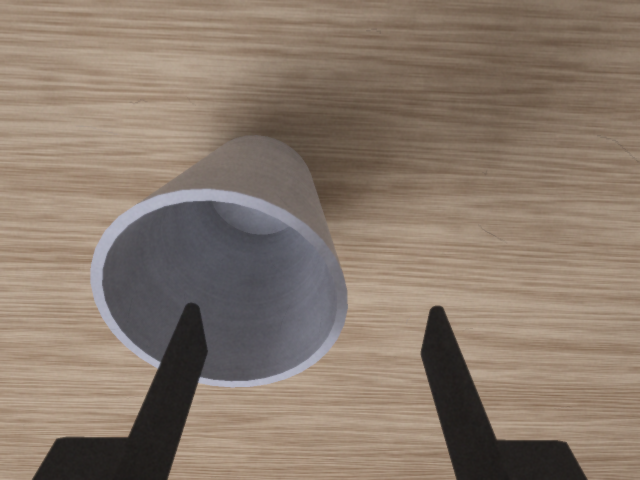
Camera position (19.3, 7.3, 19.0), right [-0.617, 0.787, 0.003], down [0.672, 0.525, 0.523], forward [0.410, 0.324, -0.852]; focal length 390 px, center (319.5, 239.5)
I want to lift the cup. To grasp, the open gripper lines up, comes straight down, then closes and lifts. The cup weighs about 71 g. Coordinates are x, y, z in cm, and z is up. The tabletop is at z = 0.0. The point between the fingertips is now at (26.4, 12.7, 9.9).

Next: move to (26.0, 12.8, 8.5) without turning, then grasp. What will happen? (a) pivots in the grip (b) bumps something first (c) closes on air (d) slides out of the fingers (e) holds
e

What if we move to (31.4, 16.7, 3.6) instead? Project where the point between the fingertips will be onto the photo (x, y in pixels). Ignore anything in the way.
(317, 331)

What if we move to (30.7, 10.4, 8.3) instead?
(197, 334)

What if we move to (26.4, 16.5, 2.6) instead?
(374, 259)

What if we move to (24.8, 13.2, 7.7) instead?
(353, 262)
